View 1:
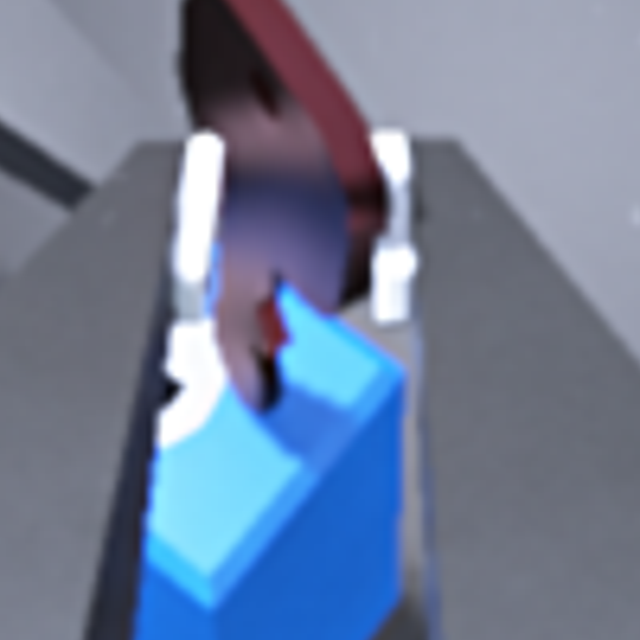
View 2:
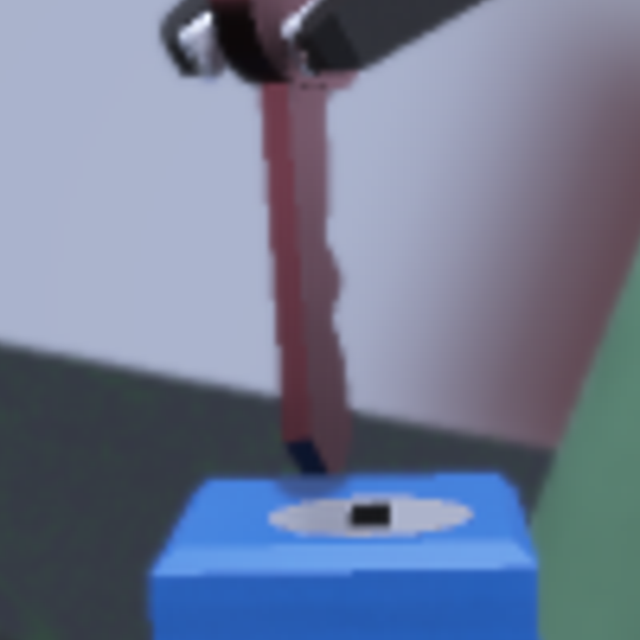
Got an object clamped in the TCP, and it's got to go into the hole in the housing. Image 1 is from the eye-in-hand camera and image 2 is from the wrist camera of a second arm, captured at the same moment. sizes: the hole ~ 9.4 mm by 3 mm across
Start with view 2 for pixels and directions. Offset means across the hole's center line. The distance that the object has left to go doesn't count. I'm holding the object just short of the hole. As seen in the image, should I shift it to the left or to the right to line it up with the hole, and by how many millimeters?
To the right, 3 mm
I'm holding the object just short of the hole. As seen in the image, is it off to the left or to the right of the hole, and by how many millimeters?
To the left, 3 mm
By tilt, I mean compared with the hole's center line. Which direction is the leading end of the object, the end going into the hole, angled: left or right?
right
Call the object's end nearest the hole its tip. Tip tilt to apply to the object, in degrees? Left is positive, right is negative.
+3°
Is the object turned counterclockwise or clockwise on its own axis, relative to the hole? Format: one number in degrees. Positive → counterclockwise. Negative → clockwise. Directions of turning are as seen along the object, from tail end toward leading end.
-20
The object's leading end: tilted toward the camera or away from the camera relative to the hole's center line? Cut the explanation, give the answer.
toward
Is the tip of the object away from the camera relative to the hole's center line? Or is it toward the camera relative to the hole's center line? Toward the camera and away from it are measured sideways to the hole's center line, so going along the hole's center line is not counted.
away
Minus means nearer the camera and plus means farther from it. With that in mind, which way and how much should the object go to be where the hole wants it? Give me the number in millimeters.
-9 mm
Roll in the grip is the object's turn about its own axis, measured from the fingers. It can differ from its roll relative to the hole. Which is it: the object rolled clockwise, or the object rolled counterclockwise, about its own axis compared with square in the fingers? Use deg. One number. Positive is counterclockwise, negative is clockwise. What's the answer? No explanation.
32
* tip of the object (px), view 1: (244, 386)
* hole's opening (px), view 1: (138, 368)
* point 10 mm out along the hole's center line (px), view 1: (129, 313)
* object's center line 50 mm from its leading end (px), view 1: (287, 64)
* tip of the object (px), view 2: (322, 474)
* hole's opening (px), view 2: (370, 516)
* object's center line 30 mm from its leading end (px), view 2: (295, 80)
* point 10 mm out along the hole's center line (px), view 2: (367, 378)
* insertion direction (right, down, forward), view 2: [0.02, 1.00, 0.09]
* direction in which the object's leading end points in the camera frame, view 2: [0.07, 1.00, 0.01]
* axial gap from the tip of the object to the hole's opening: 2 mm
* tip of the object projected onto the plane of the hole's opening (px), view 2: (322, 494)
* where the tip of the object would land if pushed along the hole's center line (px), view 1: (245, 394)
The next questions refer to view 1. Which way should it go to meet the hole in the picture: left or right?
Left
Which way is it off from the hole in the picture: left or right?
Right
